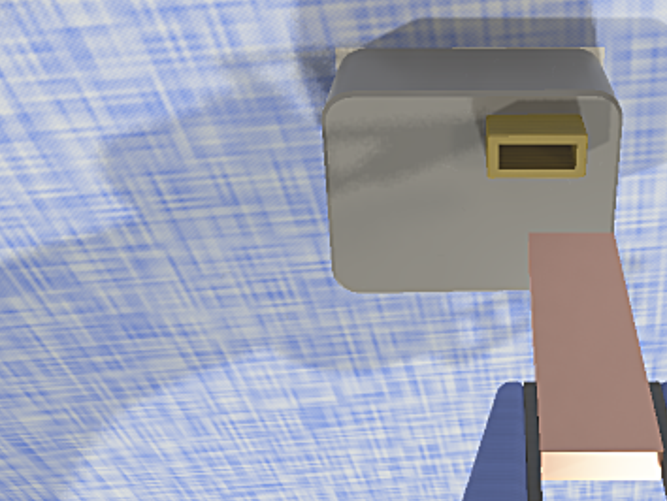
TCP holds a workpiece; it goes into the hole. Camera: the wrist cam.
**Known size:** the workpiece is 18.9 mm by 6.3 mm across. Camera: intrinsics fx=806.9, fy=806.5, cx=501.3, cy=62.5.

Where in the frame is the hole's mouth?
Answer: [537, 156]
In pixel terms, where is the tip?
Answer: [570, 244]
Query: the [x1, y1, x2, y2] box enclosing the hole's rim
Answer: [497, 143, 577, 169]
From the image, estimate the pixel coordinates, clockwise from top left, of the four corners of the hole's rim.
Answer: [498, 144], [577, 143], [575, 169], [497, 169]
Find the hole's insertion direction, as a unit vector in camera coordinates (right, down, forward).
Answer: [-0.05, -0.36, 0.93]
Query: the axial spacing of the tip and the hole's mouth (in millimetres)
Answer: 28.2
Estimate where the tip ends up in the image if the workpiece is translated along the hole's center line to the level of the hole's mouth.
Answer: [556, 180]
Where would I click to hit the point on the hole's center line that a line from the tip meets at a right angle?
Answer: [549, 217]
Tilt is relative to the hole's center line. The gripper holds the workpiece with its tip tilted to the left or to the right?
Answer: The tip is tilted to the right.
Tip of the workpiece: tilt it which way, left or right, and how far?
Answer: 3° to the left
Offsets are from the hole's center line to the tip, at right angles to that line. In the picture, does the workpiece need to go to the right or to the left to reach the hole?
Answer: It needs to go to the left.
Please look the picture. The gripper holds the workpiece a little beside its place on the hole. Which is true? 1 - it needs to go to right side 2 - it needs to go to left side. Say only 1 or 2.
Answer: 2
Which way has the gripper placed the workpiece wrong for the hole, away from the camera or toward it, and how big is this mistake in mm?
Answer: Away from the camera, 7.9 mm.
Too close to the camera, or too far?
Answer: Too far.
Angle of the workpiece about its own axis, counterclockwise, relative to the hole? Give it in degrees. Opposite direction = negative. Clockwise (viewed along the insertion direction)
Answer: 1
